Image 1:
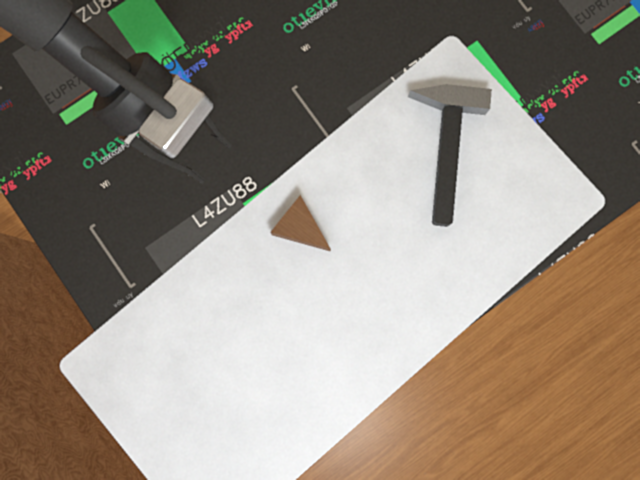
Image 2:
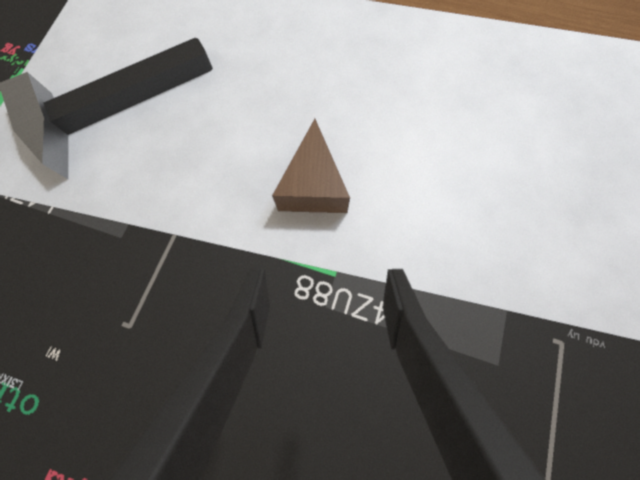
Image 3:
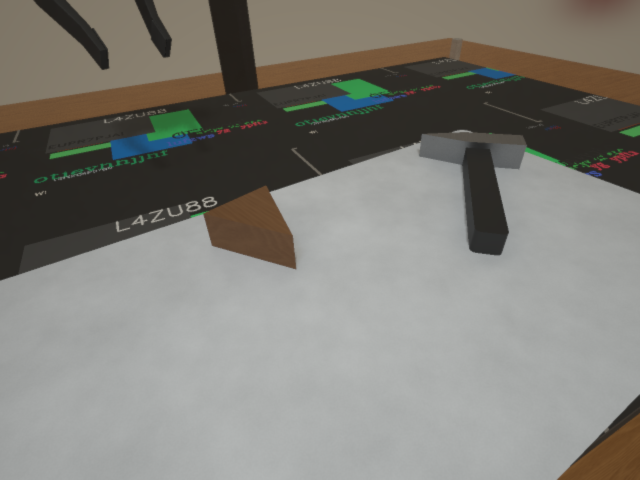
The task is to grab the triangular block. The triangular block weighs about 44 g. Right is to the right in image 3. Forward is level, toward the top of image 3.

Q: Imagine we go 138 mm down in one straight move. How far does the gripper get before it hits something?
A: About 128 mm
